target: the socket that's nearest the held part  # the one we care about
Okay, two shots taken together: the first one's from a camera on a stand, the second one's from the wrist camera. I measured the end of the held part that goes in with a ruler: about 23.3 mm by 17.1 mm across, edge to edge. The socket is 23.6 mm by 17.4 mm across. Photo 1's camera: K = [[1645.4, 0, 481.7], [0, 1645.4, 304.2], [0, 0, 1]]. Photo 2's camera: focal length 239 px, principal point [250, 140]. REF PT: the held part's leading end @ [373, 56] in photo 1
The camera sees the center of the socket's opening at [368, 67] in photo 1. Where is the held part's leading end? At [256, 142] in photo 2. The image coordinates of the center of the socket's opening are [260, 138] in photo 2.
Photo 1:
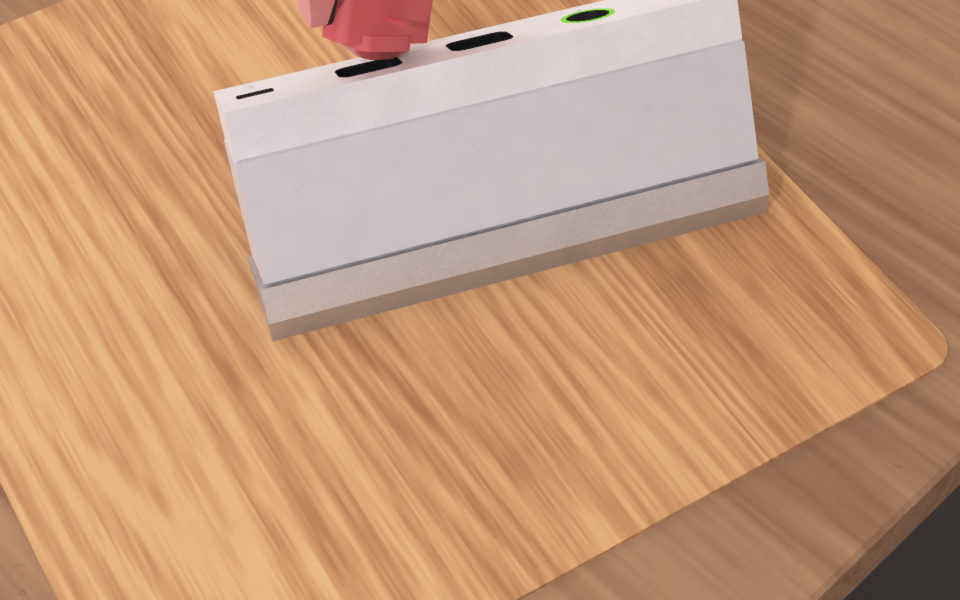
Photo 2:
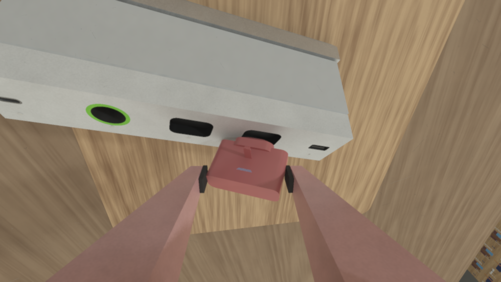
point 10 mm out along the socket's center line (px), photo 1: [362, 39]
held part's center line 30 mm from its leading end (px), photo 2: [242, 186]
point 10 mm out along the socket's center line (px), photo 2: [260, 153]
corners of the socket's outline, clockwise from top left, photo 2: [246, 128], [283, 135], [272, 147], [237, 142]
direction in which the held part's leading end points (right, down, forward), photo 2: [0.28, -0.78, 0.56]
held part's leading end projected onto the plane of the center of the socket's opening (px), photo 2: [256, 138]
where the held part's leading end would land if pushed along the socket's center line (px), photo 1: [375, 65]

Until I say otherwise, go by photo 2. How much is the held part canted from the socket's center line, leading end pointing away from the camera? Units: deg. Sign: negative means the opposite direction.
9

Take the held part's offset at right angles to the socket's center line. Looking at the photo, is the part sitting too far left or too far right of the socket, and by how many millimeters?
Too far left, 2 mm

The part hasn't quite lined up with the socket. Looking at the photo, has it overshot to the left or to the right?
It has overshot to the left.

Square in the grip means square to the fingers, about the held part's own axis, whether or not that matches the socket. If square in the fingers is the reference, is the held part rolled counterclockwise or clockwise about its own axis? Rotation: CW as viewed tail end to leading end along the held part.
counterclockwise

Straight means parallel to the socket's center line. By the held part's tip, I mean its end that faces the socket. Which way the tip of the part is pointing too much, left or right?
It points too much to the right.

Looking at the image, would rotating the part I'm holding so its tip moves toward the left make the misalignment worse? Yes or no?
No

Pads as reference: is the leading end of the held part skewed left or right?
right

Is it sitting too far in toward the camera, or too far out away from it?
Too far in toward the camera

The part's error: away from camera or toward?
Toward the camera.

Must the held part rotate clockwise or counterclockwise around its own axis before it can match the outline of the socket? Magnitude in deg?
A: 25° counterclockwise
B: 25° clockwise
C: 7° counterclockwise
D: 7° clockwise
B

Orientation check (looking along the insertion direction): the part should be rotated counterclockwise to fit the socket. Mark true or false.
False
